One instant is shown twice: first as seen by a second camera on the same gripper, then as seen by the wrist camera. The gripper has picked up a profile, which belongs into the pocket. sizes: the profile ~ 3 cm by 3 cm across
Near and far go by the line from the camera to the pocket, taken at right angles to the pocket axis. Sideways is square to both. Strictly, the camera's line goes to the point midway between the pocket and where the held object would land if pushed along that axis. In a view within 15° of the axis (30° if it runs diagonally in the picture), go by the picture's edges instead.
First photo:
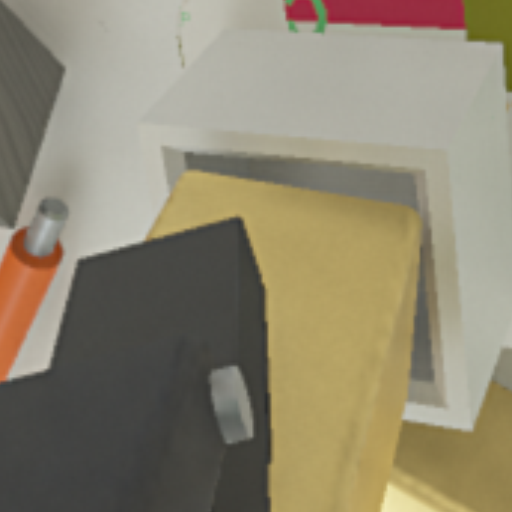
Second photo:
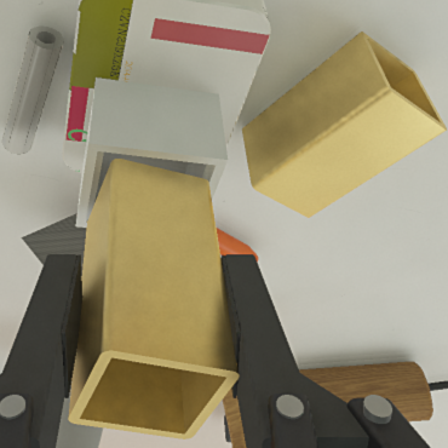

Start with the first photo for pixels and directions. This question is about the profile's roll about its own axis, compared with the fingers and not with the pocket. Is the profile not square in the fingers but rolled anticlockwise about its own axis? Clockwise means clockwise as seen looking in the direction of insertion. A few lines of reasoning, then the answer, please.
Across its tip, its midline runs from (177, 270) to (414, 313)
Square in the fingers, that would run from (183, 302) to (410, 279)
So it's rolled about 19° clockwise
=> no

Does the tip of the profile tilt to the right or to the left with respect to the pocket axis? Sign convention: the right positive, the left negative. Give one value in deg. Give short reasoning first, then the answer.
Tip at (293, 291)
10 mm back along its center line: (274, 342)
If it were straight, that would be at (263, 341)
The difference has a component of 9.7 px to the right
At about 8.66 px/mm, that's 9.7 / 8.66 = 1.1 mm
Its back end leans asin(1.1 / 10) = 6° that way, so its tip points to the left
=> -6

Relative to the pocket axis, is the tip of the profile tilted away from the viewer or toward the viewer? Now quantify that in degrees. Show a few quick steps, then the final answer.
If it were straight, the profile would be seen about 42° from end-on
It's seen about 38° from end-on
Its back end leans 42 - 38 = 4° toward the viewer, so its tip points away from the viewer
=> away, 4 degrees

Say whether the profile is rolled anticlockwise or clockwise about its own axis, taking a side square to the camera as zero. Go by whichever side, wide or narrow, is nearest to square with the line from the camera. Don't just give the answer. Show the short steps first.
Across its tip, its midline runs from (177, 270) to (414, 313)
Square to the camera, that would run from (181, 245) to (408, 338)
So it's rolled about 15° anticlockwise
=> anticlockwise

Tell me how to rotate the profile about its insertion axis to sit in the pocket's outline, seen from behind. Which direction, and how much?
Counterclockwise, 9 degrees

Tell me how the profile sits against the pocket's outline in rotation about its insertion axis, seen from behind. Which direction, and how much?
Clockwise, 9 degrees
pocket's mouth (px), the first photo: (303, 276)
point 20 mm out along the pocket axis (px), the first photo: (242, 377)
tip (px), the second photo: (146, 204)
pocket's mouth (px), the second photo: (147, 195)
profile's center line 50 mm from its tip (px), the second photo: (150, 366)
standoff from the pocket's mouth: 3.4 mm
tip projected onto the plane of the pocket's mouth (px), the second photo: (146, 195)
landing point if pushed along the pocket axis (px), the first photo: (303, 275)
